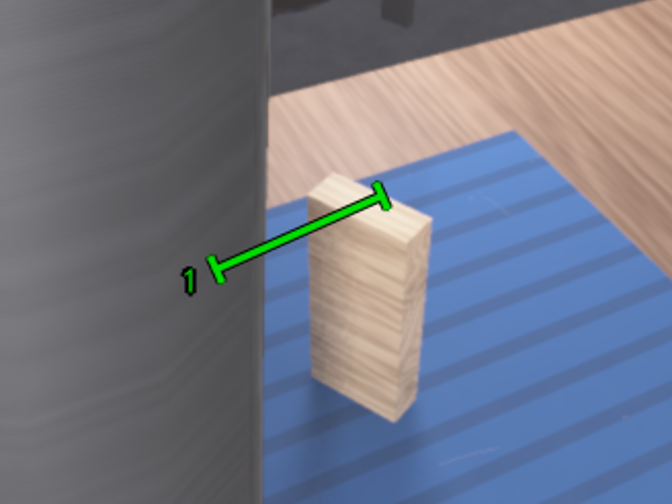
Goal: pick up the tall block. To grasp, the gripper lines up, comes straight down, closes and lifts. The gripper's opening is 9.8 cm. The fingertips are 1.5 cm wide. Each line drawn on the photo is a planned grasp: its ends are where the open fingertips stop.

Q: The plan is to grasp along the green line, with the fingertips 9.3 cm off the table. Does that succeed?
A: No
